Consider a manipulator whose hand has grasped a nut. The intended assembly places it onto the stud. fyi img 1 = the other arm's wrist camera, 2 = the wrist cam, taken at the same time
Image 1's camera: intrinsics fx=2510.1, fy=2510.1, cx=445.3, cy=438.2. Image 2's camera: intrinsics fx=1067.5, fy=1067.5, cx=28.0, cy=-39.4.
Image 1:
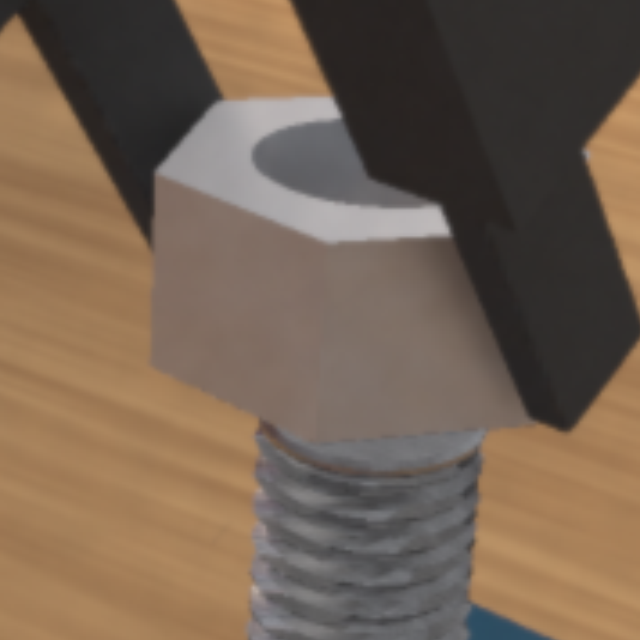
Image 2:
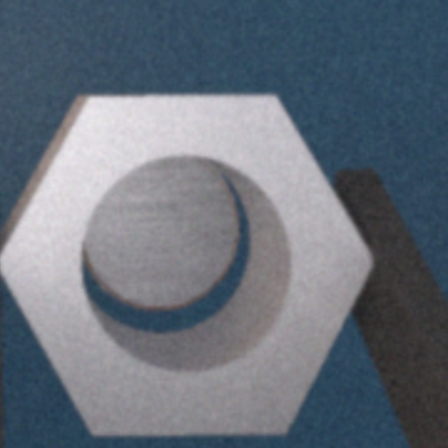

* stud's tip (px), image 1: (372, 412)
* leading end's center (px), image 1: (365, 352)
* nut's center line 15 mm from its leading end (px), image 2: (178, 255)
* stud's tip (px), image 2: (159, 227)
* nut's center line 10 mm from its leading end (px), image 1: (371, 260)
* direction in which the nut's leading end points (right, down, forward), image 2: [-0.03, 0.12, 0.99]
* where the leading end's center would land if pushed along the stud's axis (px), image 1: (361, 411)
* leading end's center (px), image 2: (160, 238)
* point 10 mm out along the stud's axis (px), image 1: (378, 322)
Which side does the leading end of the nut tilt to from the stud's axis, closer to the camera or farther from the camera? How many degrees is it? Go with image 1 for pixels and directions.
0°
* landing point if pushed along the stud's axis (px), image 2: (153, 232)
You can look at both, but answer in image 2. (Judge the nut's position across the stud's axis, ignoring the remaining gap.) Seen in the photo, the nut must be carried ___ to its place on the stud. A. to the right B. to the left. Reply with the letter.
A
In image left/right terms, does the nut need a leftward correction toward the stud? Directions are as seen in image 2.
No
